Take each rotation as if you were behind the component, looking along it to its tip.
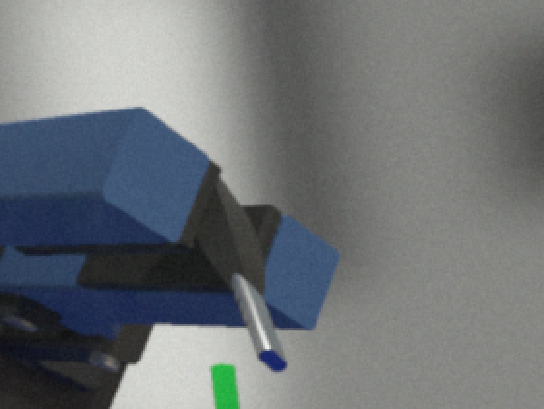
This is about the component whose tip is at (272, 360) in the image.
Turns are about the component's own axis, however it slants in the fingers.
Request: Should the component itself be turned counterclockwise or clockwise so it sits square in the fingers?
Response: Clockwise
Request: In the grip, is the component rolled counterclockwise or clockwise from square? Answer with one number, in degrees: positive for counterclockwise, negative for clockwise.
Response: +10
